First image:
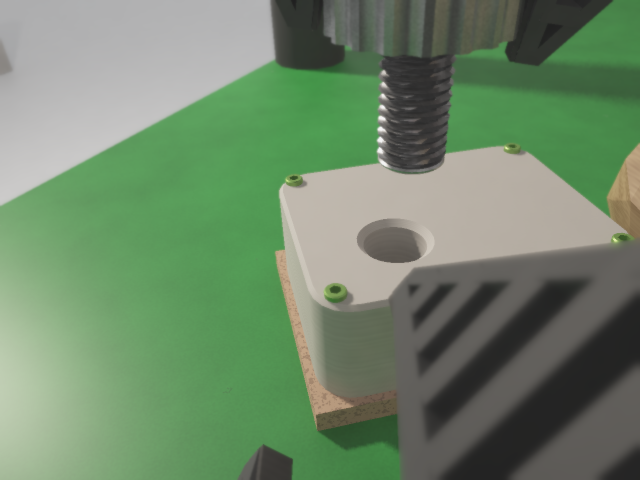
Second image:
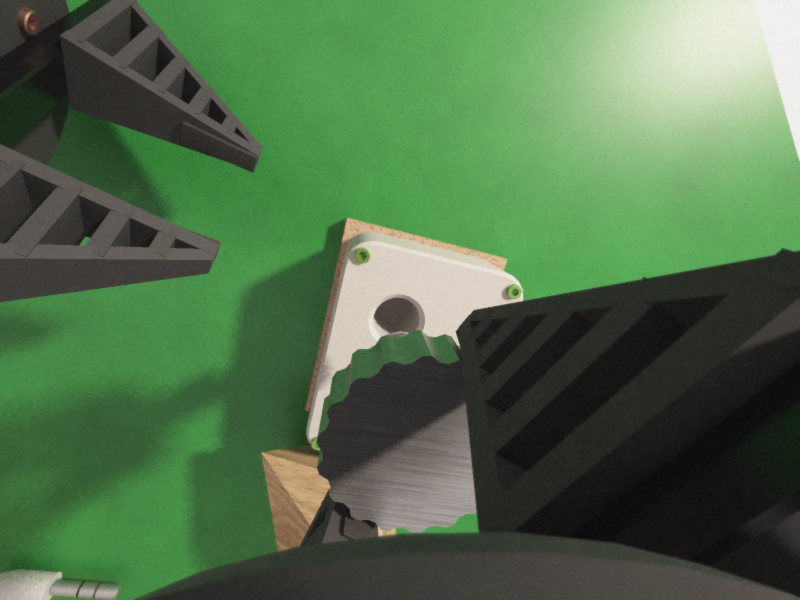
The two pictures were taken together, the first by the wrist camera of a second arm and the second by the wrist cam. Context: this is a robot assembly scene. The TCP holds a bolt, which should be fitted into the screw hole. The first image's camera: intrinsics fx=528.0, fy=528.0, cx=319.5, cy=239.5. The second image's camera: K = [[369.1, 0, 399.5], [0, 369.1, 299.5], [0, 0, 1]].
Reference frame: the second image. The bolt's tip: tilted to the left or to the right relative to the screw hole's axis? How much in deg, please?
Right, 0.4 degrees
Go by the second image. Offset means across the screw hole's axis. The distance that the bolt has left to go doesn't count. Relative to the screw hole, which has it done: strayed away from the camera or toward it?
away
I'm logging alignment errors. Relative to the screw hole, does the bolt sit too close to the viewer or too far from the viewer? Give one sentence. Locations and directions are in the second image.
It sits too far from the viewer.
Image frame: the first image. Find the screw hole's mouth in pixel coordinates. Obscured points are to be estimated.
(395, 239)
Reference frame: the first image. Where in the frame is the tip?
(410, 159)
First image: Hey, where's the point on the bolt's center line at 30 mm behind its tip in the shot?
(419, 24)
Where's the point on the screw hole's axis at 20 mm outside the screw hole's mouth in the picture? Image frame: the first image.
(398, 170)
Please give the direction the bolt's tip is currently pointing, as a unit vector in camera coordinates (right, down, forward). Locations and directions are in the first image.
[0.04, 0.81, 0.58]
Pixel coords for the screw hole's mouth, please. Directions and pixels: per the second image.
(396, 321)
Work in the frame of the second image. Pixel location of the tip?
(399, 355)
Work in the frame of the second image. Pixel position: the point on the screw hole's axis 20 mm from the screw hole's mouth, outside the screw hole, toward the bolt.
(403, 344)
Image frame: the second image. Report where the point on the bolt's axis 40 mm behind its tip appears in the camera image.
(420, 445)
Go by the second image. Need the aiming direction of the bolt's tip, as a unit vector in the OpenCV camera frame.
[-0.10, -0.28, 0.95]
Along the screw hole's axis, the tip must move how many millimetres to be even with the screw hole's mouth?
23.0 mm
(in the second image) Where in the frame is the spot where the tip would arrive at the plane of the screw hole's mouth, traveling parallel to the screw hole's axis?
(392, 327)
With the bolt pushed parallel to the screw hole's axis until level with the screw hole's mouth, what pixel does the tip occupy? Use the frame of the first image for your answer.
(406, 239)
